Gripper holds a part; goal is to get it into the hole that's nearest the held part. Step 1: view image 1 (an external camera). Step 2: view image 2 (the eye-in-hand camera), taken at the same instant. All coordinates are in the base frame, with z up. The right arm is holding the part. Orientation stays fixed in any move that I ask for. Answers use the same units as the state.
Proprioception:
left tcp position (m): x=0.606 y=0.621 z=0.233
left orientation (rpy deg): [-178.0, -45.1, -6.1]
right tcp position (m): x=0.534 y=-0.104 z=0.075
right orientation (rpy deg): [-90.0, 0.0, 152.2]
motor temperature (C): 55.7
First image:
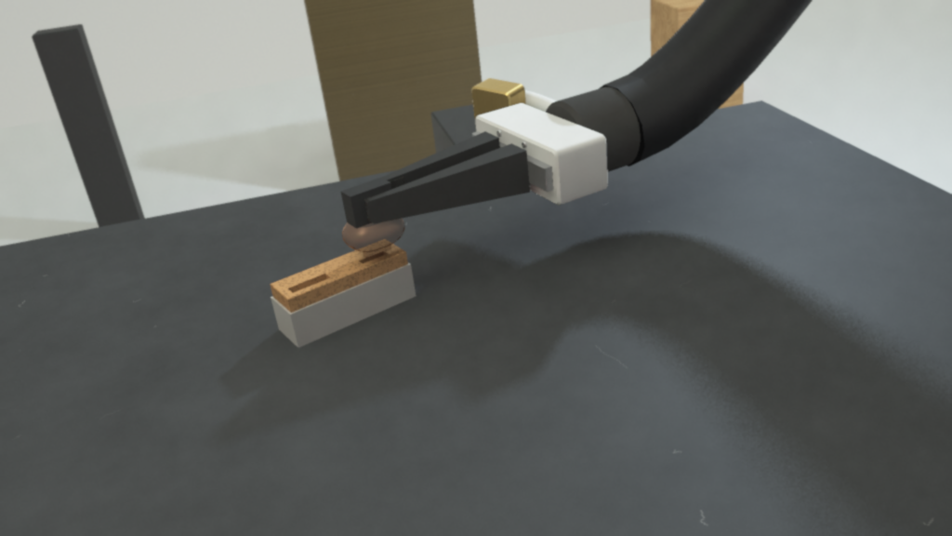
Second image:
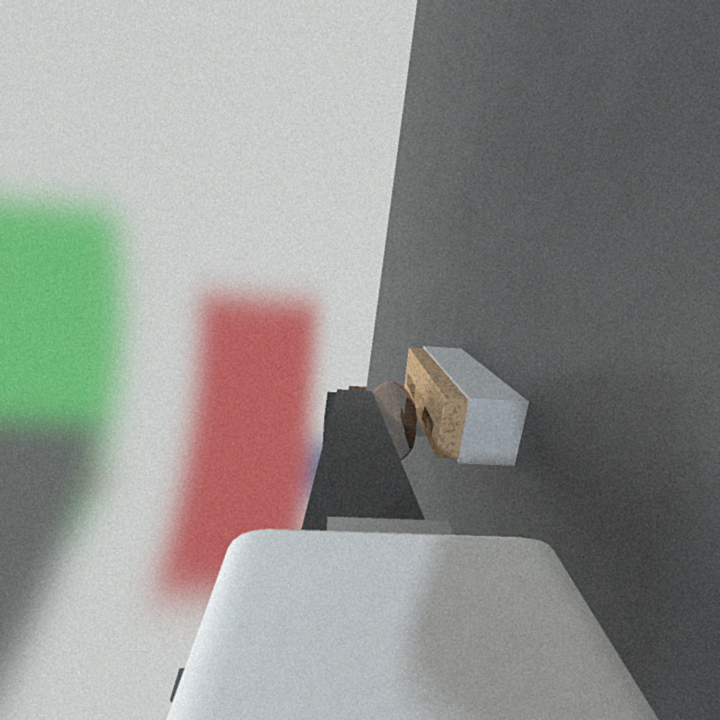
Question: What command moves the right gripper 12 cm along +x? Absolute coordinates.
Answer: x=0.654 y=-0.104 z=0.075
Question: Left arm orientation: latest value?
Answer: [-178.0, -45.1, -6.1]
